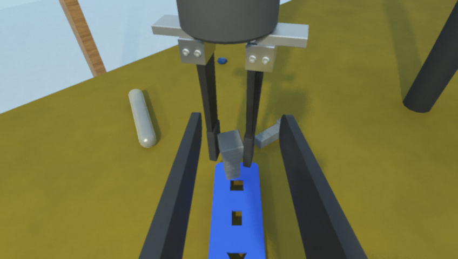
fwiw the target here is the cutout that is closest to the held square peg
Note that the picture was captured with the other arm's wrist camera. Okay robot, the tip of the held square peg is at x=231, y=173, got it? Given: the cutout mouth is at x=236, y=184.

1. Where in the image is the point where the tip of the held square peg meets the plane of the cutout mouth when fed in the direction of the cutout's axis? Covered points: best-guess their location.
x=232, y=186
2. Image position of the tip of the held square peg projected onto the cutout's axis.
x=236, y=171
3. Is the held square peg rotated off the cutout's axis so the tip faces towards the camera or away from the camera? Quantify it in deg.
Away, 10°
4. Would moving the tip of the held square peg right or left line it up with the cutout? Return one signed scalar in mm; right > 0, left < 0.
5.2
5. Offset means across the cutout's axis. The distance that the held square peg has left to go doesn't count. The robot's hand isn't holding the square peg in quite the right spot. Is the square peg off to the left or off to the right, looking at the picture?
It's off to the left.
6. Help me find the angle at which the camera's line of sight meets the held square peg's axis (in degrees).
26°
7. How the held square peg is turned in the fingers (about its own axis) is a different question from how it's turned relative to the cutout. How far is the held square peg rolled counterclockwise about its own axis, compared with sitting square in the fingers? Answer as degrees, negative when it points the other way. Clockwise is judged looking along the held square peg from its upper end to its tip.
29
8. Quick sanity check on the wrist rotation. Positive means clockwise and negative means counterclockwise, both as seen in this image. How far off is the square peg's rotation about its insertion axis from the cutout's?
-16°
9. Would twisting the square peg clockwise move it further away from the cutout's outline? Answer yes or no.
No
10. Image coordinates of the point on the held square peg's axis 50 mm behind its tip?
x=230, y=148
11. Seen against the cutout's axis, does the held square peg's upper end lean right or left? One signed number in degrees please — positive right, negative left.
0
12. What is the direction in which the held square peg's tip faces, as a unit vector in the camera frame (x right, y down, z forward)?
[0.03, 0.59, 0.81]
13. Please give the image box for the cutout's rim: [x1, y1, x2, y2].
[230, 179, 243, 190]
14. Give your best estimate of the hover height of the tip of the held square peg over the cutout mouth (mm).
24.7 mm
